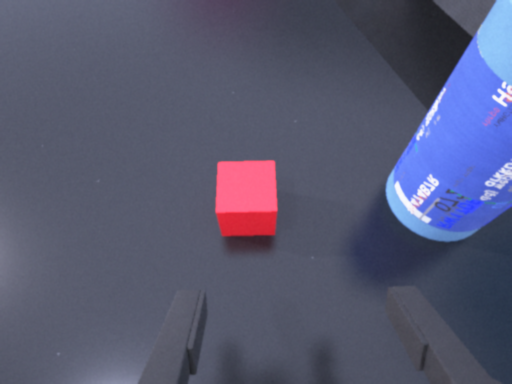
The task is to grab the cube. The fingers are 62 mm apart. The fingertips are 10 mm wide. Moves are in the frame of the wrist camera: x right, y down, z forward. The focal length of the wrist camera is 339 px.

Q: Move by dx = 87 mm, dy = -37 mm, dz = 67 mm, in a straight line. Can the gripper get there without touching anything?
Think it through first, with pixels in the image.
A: Path of the gripper's tip: [296, 300] to [441, 193]
Height above the table: 82 mm to 40 mm
After 89 mm, a finger hits the bottle at [499, 200].
Answer: No.

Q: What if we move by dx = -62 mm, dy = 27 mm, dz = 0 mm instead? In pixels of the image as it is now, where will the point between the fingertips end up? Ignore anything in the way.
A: [117, 379]

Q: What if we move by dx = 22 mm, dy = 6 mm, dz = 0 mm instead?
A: [360, 317]

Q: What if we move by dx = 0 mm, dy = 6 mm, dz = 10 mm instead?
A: [293, 307]

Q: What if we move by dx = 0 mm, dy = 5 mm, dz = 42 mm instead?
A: [286, 282]

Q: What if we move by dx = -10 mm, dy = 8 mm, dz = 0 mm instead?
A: [268, 323]

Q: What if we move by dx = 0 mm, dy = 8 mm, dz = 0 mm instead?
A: [296, 324]

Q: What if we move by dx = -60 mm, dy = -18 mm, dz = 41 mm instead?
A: [157, 233]
